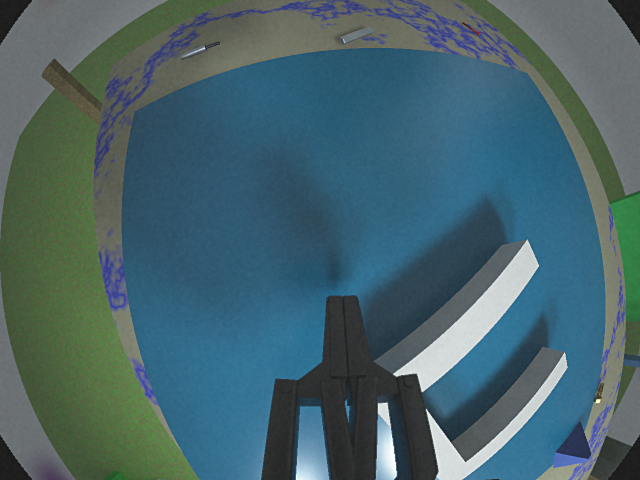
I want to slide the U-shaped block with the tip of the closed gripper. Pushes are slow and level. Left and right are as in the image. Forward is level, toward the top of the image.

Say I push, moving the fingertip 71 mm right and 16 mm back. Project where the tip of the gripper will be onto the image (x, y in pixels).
(469, 327)

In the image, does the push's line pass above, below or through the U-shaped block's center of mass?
Above it

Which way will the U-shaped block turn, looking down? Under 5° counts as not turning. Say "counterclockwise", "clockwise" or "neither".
clockwise

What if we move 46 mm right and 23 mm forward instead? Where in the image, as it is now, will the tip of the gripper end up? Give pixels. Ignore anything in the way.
(432, 254)

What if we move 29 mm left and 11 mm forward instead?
(278, 283)

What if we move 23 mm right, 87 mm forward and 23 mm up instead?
(391, 112)
